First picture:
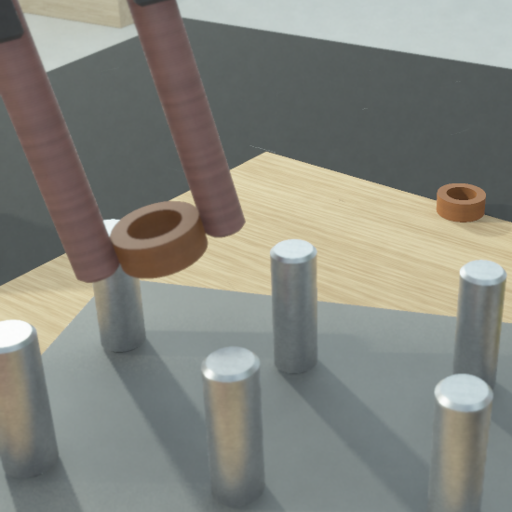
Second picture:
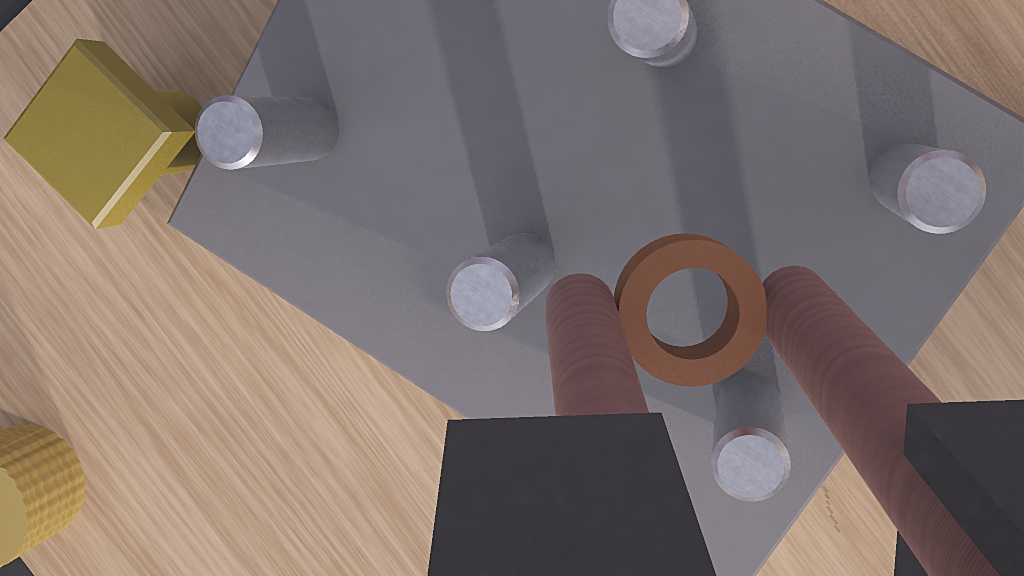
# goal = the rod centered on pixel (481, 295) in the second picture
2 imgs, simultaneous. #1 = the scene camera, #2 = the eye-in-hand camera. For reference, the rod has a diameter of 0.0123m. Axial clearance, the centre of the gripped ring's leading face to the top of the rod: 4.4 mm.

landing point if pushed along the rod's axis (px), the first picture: (166, 269)

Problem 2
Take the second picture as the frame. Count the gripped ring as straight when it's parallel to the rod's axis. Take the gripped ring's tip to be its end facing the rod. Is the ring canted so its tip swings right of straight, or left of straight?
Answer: Left

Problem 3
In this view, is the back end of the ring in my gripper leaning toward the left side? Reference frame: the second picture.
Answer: No
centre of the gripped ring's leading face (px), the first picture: (165, 253)
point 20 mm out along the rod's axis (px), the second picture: (448, 318)
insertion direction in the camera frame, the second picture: [0.21, -0.16, 0.97]
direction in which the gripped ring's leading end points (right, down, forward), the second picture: [0.00, -0.16, 0.99]
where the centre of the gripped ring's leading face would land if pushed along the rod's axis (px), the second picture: (684, 298)
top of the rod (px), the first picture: (293, 248)
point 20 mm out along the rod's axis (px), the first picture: (292, 179)
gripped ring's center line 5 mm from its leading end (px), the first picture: (159, 237)
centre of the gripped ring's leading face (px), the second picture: (683, 303)

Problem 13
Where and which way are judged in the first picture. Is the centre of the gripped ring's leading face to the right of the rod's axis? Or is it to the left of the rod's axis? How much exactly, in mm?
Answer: 31.9 mm left

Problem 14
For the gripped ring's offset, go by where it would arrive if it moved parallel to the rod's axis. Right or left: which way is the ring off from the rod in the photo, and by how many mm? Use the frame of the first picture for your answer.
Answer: Left, 31.9 mm
